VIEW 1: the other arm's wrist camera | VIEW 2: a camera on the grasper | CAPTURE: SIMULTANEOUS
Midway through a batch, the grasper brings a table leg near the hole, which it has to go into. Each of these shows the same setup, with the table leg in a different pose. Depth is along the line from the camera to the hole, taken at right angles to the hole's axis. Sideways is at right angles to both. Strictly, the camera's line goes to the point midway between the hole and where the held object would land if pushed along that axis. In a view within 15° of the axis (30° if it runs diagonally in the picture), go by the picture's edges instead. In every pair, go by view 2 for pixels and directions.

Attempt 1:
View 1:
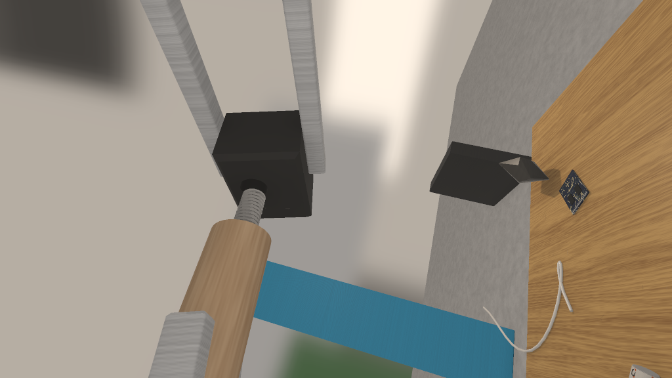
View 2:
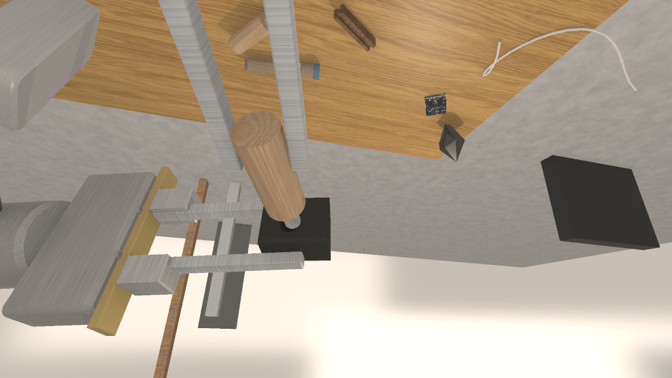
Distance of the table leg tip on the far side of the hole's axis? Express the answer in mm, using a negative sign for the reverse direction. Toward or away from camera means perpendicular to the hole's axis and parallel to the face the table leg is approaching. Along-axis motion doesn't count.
-1
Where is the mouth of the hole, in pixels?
(288, 223)
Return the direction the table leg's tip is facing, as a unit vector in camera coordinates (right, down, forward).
[0.08, 0.59, 0.80]

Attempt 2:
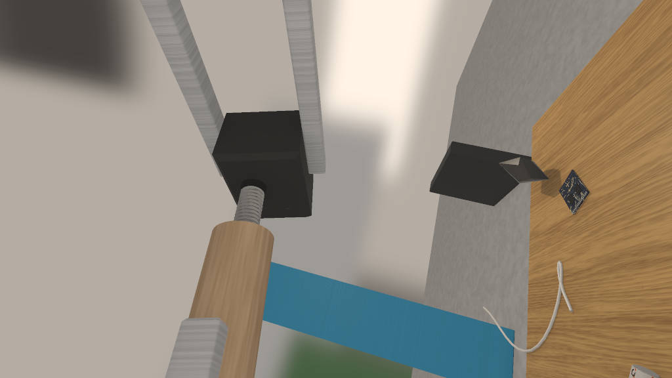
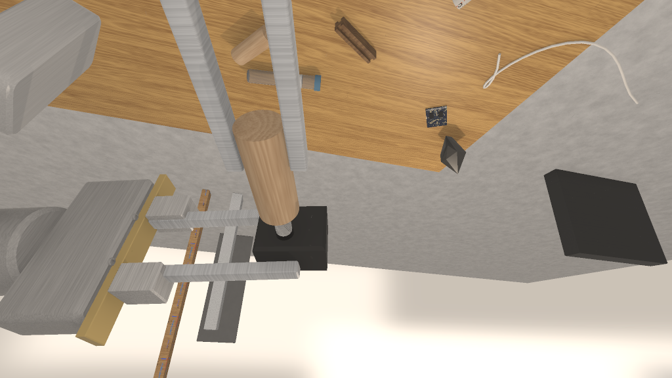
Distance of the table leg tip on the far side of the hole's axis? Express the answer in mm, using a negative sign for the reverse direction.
0
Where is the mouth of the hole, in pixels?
(284, 232)
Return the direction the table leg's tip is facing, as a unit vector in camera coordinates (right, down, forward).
[0.01, 0.67, 0.74]

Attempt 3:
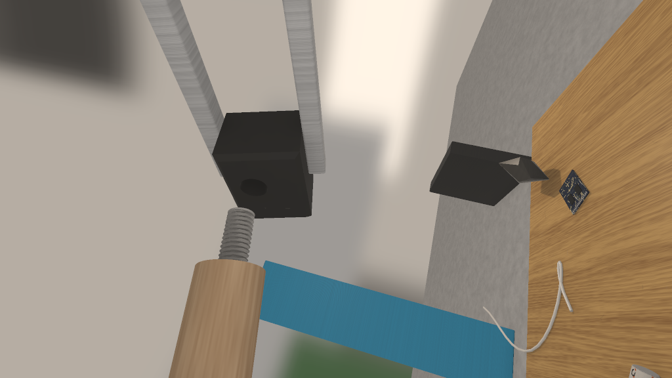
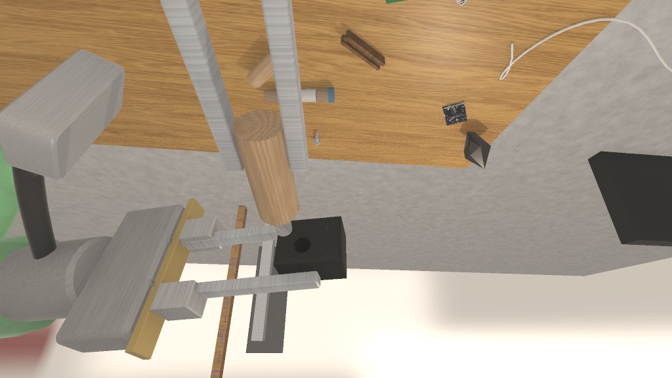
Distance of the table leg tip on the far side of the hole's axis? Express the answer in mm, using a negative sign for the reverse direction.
3
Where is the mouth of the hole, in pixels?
(302, 244)
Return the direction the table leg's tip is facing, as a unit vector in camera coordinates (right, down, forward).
[0.01, 0.67, 0.74]
